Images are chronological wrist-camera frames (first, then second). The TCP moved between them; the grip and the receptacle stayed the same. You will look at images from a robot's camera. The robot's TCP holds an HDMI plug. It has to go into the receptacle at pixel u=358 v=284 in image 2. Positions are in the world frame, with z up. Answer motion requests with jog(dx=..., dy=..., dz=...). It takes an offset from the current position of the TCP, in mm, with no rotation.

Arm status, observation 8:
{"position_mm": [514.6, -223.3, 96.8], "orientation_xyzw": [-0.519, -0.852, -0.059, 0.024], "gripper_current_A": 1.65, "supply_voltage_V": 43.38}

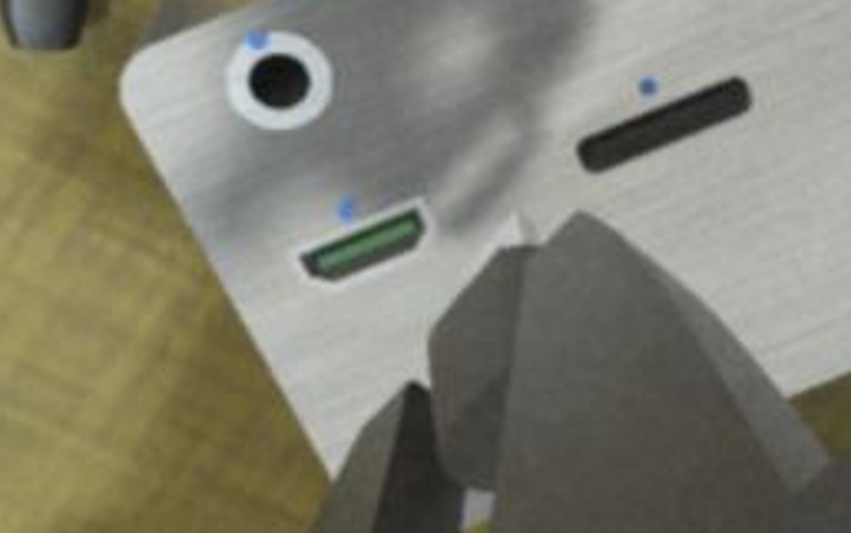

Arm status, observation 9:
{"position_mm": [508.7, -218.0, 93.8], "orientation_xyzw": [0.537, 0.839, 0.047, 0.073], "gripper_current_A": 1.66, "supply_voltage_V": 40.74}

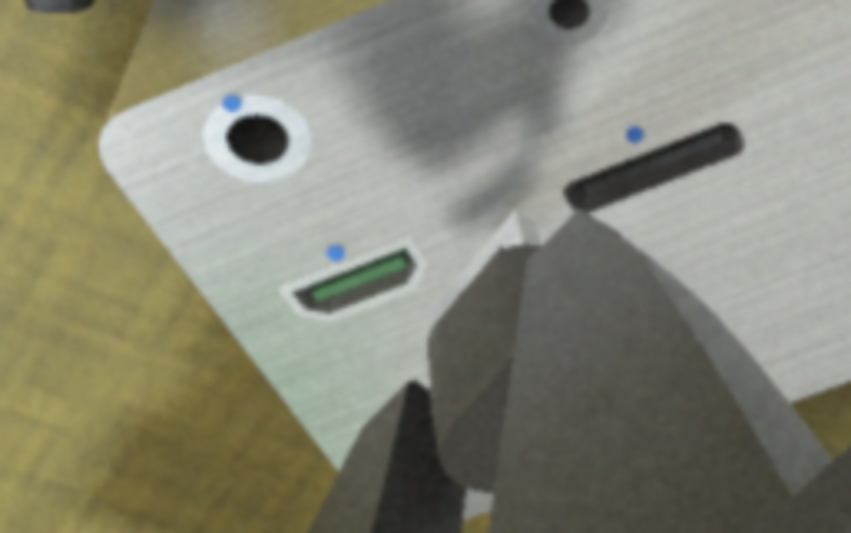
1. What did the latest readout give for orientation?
[0.537, 0.839, 0.047, 0.073]
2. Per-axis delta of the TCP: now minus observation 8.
[-5.9, 5.3, -3.0]
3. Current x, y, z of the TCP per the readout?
[508.7, -218.0, 93.8]
